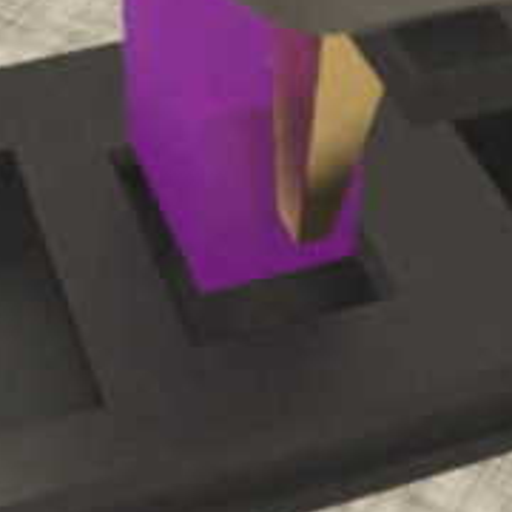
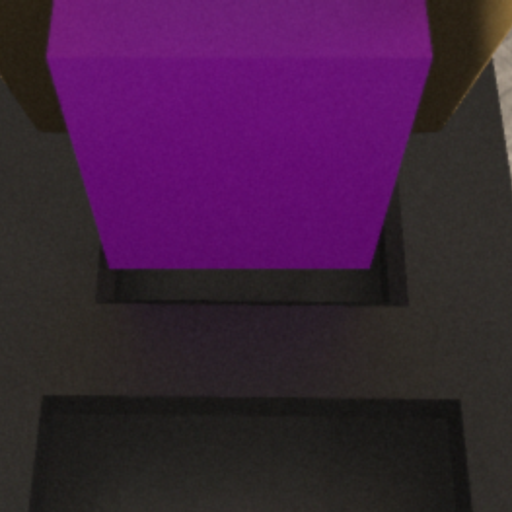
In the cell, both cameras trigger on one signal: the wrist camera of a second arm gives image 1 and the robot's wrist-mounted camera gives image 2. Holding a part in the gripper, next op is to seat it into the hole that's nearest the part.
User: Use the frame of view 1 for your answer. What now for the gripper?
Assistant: Shift the part 1.6 mm to the right. Then push it straight in.
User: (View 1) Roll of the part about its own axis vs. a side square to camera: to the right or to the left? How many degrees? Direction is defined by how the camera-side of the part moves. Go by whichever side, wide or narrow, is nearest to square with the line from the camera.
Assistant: Right, 20.4°
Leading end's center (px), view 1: (235, 193)
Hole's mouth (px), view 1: (246, 219)
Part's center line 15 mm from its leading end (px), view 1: (237, 111)
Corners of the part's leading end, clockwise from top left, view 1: (128, 138), (265, 107), (352, 254), (201, 293)
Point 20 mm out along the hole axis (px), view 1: (249, 109)
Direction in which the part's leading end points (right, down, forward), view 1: [-0.06, 0.66, 0.75]
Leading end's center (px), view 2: (239, 200)
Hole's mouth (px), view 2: (252, 212)
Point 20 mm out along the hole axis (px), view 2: (255, 87)
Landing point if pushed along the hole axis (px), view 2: (239, 219)
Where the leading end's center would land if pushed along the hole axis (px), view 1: (235, 212)
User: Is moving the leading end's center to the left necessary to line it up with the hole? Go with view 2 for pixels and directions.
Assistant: No
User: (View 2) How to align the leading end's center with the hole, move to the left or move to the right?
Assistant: Right
